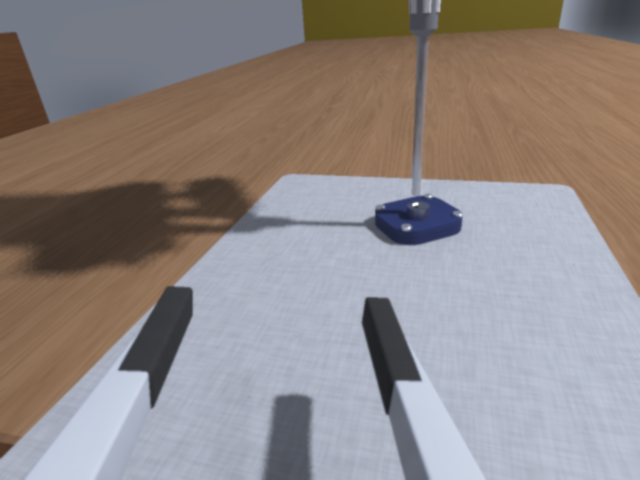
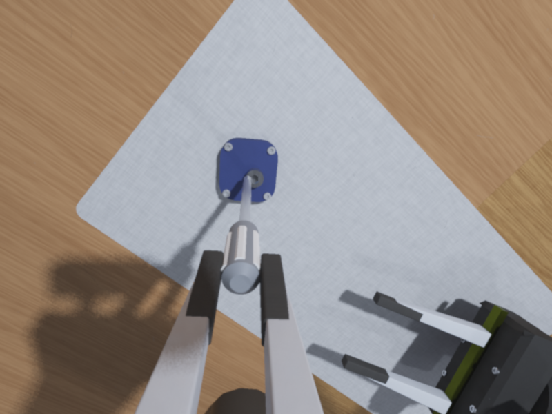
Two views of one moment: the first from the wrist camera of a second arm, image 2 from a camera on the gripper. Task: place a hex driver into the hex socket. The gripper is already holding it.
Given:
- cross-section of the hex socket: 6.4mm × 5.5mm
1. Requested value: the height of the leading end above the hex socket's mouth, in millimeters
5.1 mm
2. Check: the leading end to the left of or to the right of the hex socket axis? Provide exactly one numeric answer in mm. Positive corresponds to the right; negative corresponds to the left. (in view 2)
-4.9
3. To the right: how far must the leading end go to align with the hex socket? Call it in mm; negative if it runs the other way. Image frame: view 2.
+4.9
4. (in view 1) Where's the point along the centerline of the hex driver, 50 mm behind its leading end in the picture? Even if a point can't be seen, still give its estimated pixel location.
(419, 105)
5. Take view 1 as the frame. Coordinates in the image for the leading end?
(415, 194)
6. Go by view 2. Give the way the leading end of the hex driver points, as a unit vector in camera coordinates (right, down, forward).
[-0.06, -0.36, 0.93]
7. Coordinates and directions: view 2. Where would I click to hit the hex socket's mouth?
(254, 179)
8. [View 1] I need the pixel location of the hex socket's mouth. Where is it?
(418, 205)
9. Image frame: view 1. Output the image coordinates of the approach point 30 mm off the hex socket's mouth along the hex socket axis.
(420, 155)
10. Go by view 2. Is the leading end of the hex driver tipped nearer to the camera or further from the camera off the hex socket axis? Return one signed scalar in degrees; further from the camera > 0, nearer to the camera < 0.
0.0
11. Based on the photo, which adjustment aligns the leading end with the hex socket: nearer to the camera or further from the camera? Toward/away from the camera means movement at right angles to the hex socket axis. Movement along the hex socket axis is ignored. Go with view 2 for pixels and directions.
further
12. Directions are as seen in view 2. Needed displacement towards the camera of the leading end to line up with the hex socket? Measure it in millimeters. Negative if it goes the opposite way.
-1.4
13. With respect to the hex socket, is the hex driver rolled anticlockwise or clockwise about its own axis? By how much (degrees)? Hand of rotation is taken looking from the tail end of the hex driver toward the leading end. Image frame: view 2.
Unclear from this view: probably between 23.0° clockwise and 7.0° anticlockwise. A closer look or another angle would help.
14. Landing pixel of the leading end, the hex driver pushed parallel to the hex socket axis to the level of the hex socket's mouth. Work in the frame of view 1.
(415, 202)
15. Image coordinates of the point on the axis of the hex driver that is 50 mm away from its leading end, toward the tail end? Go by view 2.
(245, 204)
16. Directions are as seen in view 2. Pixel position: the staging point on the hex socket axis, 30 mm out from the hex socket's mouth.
(254, 192)
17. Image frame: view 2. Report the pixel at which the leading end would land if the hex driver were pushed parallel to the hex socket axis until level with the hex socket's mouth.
(247, 176)
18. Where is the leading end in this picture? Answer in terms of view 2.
(247, 178)
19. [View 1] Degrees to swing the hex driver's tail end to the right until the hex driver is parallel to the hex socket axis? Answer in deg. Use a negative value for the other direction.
0.0
